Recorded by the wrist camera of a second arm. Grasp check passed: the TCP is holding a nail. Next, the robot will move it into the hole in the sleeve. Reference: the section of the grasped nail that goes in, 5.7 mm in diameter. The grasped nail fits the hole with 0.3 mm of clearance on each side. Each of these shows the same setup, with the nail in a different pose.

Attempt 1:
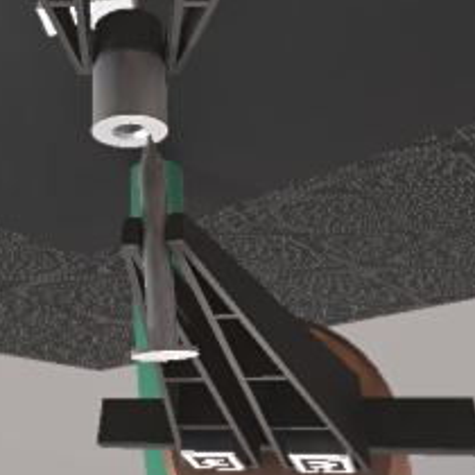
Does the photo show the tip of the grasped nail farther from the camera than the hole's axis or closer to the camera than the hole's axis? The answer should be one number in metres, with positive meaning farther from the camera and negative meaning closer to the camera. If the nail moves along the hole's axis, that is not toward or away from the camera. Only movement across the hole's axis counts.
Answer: -0.005

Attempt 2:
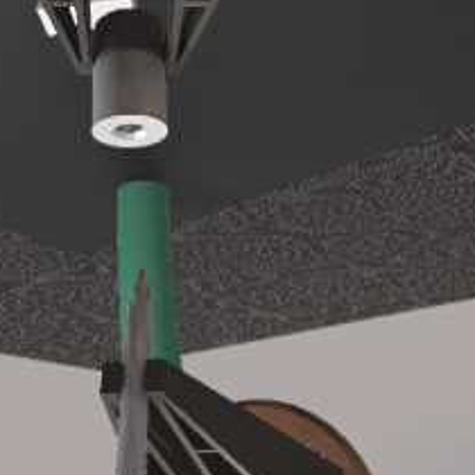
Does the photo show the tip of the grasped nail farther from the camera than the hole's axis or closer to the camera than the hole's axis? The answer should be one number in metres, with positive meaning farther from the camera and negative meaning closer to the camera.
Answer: 0.008

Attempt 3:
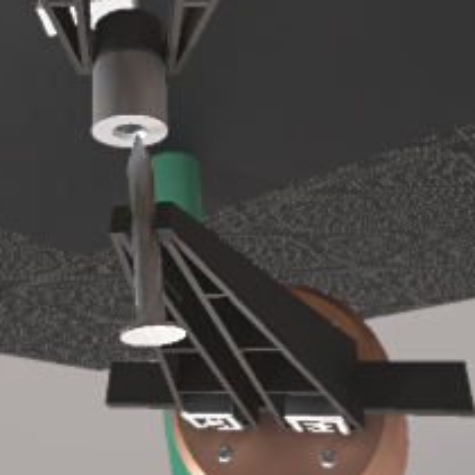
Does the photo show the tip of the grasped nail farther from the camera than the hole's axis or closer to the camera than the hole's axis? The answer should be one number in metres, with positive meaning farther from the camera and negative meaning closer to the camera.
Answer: 0.001

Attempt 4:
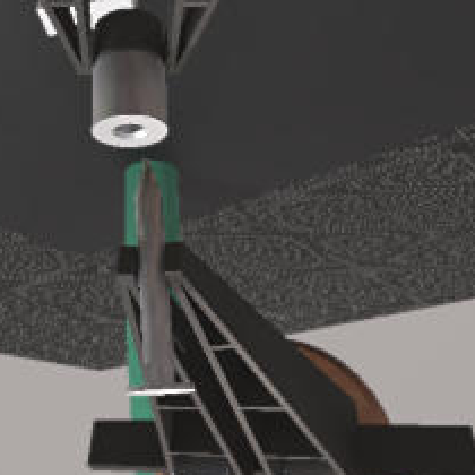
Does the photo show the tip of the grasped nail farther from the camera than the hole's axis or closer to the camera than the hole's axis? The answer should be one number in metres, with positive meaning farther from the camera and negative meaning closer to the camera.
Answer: -0.007

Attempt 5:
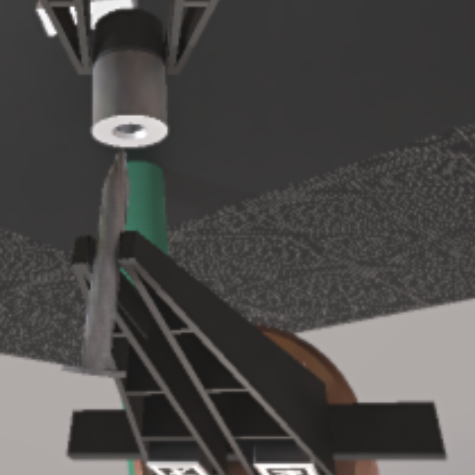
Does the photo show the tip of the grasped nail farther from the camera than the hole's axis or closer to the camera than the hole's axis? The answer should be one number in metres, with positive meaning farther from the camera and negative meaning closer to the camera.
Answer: -0.006

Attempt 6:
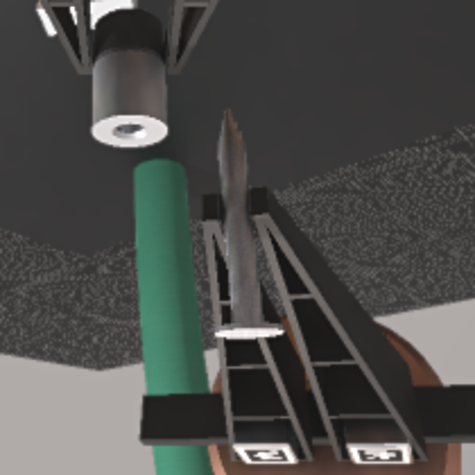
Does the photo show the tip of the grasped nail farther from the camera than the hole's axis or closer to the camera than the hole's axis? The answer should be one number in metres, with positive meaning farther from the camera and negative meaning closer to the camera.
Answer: -0.009

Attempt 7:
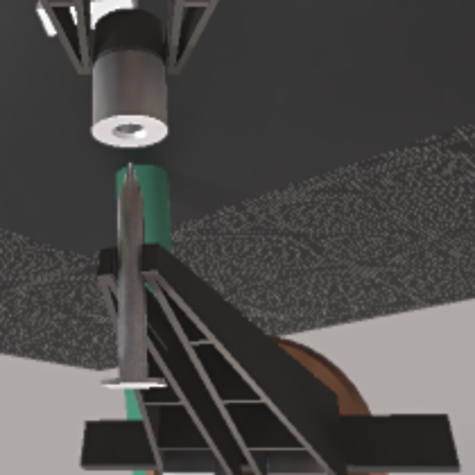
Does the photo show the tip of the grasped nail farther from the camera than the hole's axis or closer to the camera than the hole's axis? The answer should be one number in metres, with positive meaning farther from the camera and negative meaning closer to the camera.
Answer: 0.000

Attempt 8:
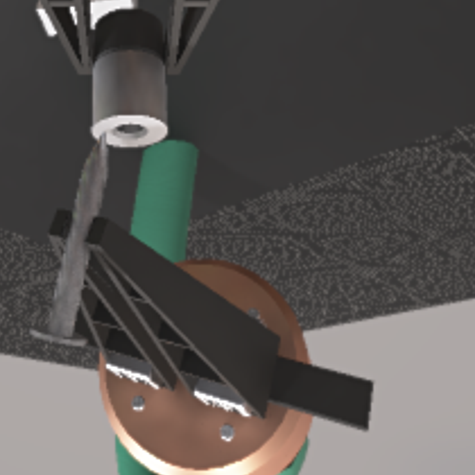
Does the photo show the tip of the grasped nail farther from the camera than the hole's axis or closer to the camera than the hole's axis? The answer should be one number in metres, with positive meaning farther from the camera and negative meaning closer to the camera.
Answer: 0.000
